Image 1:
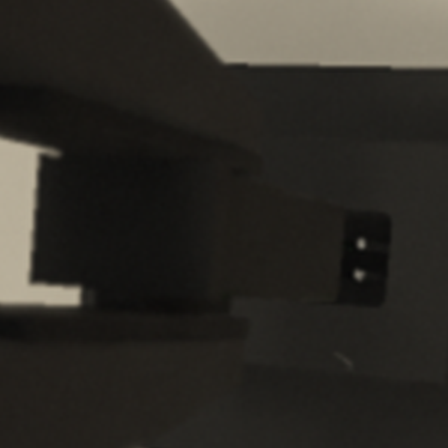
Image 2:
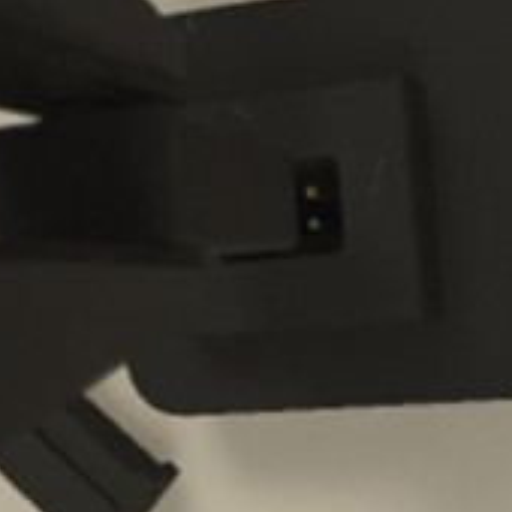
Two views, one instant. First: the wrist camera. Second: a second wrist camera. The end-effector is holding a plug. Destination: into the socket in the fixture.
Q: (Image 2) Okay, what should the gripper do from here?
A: It's lined up and straight, so push it straight in.

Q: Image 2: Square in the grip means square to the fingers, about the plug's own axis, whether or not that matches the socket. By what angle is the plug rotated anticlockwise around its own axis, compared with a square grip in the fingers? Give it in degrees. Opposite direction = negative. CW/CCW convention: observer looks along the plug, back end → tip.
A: 0
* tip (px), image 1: (276, 248)
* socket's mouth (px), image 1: (325, 256)
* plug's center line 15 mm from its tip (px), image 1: (207, 237)
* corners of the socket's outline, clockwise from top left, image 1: (267, 204), (393, 212), (384, 309), (260, 298)
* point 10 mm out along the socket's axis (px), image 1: (289, 250)
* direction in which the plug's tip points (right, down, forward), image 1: [0.36, -0.02, 0.93]
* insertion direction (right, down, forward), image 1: [0.36, -0.02, 0.93]
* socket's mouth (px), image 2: (277, 210)
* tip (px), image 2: (229, 204)
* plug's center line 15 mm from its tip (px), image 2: (160, 195)
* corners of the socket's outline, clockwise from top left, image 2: (211, 169), (337, 154), (345, 252), (218, 264)
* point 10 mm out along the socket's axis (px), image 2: (241, 206)
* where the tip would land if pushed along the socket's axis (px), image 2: (277, 210)
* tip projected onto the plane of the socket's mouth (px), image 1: (325, 256)
